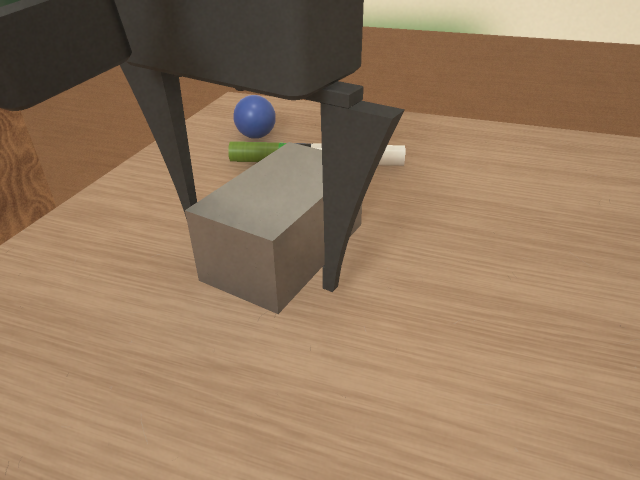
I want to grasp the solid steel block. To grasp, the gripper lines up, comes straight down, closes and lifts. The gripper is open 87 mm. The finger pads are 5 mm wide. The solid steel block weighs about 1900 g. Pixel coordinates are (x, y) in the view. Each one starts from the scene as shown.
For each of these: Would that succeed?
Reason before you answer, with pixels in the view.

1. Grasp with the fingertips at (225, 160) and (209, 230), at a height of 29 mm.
Way in: a finger hits the solid steel block at (209, 205).
Answer: No.

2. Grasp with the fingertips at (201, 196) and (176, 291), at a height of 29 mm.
Way in: clear.
The fingers overlap it by 18 mm from their tips.
They meet a corner or a slope.
That's too steep for friction to hold.
Answer: No.
